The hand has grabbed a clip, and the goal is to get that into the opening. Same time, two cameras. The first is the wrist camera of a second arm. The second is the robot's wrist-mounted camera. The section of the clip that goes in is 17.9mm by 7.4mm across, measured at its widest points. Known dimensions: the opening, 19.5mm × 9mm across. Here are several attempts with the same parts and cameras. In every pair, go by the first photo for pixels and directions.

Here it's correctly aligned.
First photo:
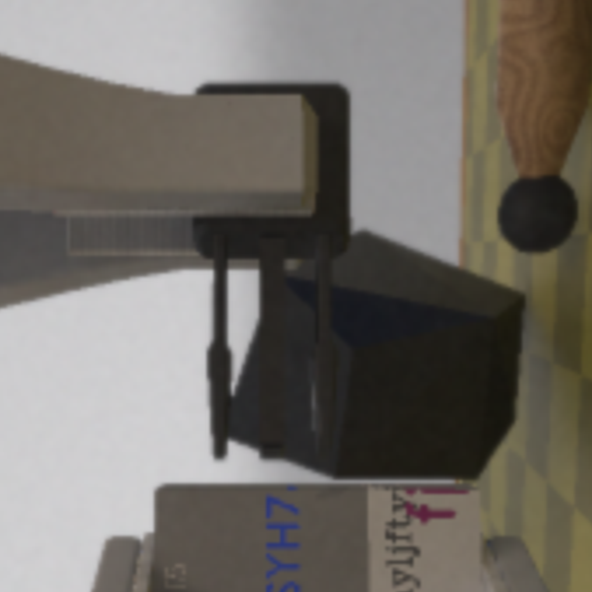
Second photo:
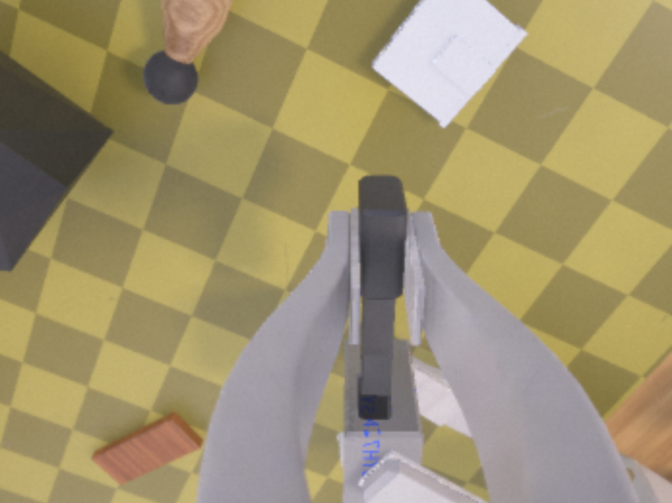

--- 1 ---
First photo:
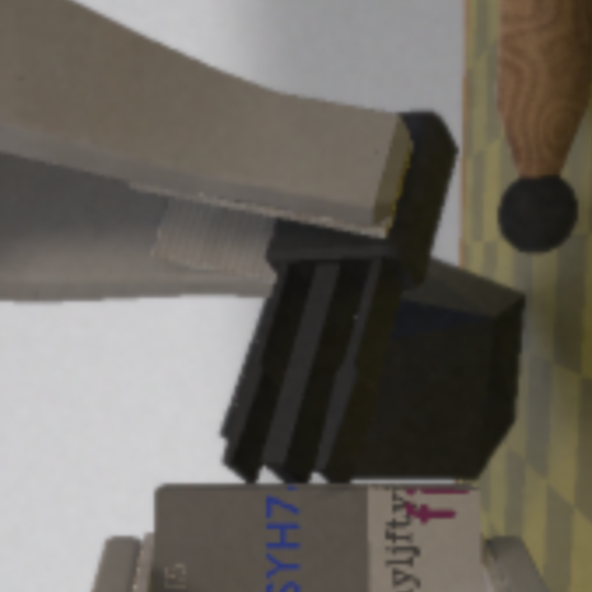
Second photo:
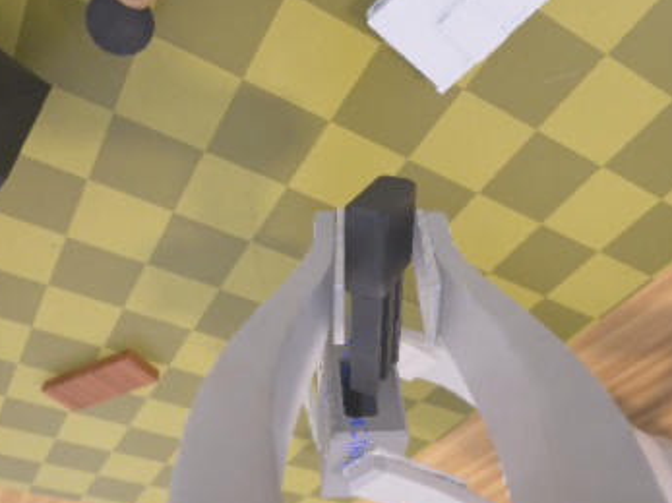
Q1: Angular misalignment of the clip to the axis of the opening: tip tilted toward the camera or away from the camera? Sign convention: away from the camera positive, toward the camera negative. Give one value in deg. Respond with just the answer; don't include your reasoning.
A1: -4
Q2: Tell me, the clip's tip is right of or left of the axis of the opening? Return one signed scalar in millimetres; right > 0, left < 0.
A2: 2
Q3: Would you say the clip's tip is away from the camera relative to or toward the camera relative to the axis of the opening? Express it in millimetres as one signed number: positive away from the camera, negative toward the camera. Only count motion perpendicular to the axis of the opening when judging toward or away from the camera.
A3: -4
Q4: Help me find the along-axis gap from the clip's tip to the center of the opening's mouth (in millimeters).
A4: 2 mm
